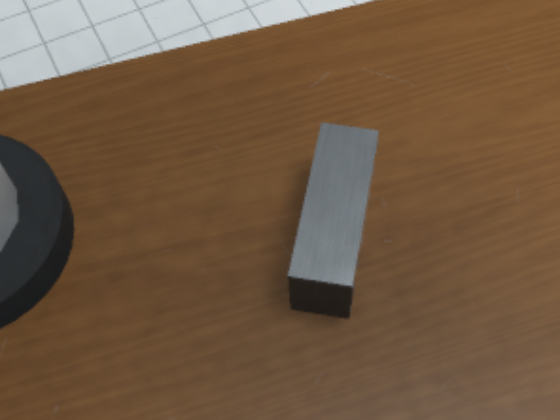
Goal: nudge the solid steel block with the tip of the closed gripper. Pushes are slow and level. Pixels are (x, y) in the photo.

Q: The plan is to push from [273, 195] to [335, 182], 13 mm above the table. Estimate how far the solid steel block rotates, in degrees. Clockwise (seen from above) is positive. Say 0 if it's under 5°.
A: 22

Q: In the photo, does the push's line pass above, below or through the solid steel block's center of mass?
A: Above it

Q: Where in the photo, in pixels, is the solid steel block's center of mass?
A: [335, 219]

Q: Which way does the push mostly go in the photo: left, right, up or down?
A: right
